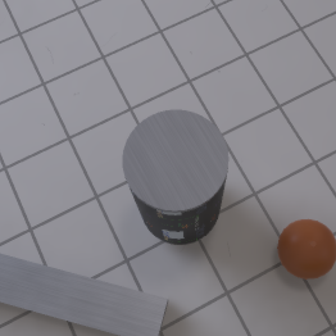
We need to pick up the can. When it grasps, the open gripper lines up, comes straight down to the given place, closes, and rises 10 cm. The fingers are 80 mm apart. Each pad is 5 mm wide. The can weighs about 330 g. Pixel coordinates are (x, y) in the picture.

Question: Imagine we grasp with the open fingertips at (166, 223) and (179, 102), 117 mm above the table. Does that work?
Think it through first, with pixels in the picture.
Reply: Way in: clear.
The fingers overlap it by 5 mm from their tips.
Width at the pads: 65 mm
Once gripped, the pads press on it head-on.
Weight: about 330 g
Center of mass: (178, 185), 2 mm horizontally from the middle of where it's gripped
The pads can hold that.
Answer: Yes
